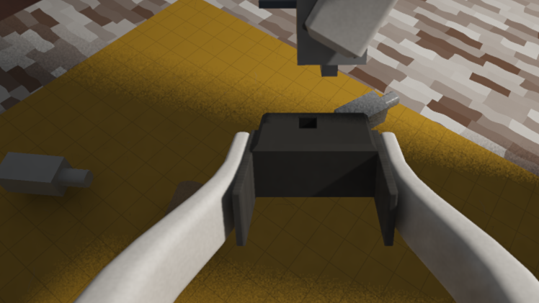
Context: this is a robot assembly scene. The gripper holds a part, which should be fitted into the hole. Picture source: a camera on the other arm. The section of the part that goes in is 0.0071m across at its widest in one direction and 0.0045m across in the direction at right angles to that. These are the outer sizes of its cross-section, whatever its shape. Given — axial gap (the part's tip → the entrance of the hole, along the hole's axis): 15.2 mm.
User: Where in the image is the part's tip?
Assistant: [328, 72]
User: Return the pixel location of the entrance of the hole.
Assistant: [307, 122]
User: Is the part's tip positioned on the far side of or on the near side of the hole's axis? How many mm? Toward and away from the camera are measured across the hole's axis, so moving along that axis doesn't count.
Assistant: far side, 1.5 mm
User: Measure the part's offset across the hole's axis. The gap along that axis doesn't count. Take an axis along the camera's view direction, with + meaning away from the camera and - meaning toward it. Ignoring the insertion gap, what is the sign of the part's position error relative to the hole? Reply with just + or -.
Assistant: +
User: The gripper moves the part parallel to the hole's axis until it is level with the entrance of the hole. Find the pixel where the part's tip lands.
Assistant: [327, 120]
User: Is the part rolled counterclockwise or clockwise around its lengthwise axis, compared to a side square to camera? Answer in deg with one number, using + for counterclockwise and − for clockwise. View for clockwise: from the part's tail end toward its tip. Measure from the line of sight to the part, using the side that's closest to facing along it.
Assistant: 5
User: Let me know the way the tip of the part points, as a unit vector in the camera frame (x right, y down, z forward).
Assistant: [-0.01, 0.88, 0.47]
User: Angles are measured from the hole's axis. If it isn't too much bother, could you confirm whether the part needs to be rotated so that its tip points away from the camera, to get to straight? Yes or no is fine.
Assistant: No
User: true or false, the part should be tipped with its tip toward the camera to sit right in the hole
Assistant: true
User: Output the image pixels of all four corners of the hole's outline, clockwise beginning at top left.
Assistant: [298, 116], [315, 116], [315, 127], [298, 127]
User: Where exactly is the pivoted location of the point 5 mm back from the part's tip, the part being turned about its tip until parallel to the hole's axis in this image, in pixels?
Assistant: [328, 55]
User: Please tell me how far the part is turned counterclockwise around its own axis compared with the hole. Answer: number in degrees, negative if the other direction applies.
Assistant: 3
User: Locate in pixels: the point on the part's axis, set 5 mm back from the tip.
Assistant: [328, 55]
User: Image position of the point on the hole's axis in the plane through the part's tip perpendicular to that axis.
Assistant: [306, 73]
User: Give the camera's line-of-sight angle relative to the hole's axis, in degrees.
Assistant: 65°
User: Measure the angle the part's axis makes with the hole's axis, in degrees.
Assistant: 5°
